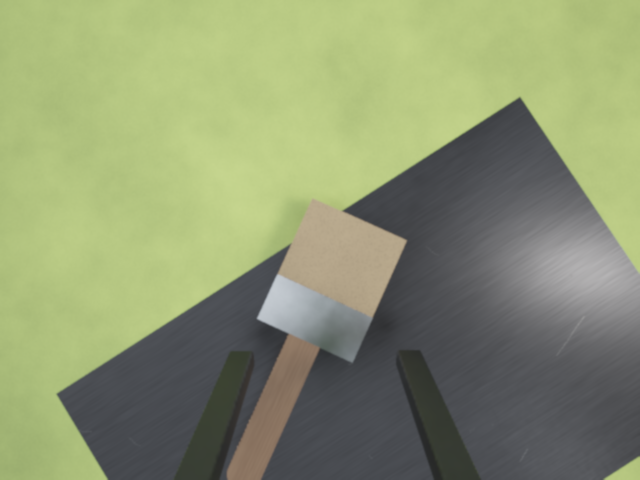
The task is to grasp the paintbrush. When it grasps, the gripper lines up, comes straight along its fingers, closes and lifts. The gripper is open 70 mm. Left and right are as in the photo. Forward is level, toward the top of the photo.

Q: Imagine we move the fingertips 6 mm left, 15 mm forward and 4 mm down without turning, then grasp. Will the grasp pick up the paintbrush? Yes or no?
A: No

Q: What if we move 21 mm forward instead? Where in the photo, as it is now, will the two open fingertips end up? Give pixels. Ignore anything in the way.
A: (254, 315) and (395, 314)
